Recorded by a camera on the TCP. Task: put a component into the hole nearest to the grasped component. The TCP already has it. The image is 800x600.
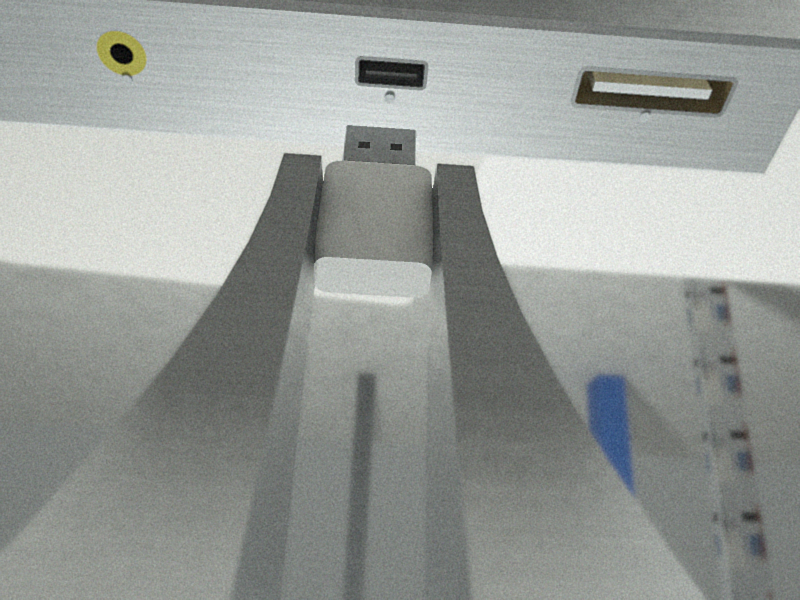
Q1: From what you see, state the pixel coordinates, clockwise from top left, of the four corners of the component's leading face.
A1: (346, 123), (416, 128), (414, 150), (345, 146)

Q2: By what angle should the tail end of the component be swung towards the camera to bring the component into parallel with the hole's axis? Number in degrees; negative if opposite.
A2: 0

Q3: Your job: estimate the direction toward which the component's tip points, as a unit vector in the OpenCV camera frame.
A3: [0.02, -0.73, 0.68]

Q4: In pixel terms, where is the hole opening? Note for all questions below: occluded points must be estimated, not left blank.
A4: (391, 73)

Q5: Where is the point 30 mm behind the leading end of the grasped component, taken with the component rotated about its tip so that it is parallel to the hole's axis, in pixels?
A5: (373, 257)

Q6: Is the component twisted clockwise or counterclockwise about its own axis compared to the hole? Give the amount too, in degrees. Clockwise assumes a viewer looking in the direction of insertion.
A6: 0°

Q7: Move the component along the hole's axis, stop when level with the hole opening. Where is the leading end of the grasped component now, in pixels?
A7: (384, 81)

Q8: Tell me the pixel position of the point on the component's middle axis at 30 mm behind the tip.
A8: (373, 257)

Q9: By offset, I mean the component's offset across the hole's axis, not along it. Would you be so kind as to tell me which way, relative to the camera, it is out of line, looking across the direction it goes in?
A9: Away from the camera

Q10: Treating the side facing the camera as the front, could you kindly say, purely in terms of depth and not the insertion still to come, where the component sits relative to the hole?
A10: Behind it

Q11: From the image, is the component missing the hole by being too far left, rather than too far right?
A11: Yes

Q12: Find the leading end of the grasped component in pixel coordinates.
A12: (380, 137)
